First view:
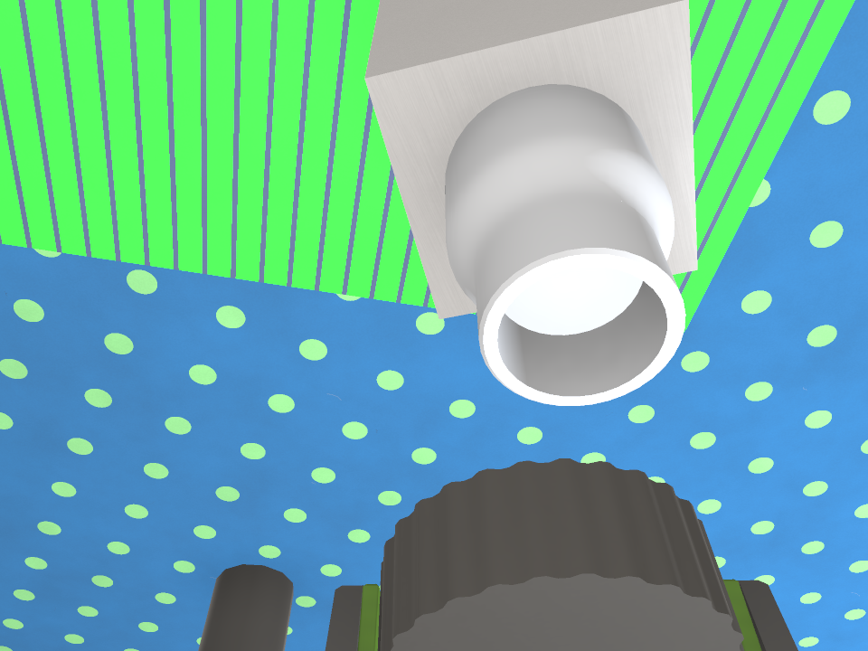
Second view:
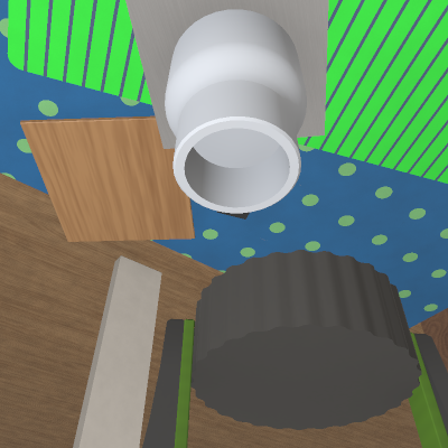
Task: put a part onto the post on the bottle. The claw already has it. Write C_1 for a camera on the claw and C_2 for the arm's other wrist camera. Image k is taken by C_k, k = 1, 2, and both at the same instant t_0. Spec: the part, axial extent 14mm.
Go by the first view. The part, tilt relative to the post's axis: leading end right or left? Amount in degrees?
left, 1°
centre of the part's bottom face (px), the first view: (542, 565)
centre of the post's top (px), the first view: (581, 336)
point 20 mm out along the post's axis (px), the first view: (601, 421)
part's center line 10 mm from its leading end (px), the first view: (553, 640)
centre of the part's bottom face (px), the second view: (296, 314)
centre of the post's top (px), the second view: (237, 170)
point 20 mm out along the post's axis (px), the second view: (238, 225)
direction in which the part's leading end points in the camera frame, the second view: [0.02, -0.65, 0.76]
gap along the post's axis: 44 mm
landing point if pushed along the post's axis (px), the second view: (279, 171)
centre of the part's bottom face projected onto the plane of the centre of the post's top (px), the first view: (514, 342)
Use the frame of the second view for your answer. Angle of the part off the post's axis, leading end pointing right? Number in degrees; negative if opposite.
1
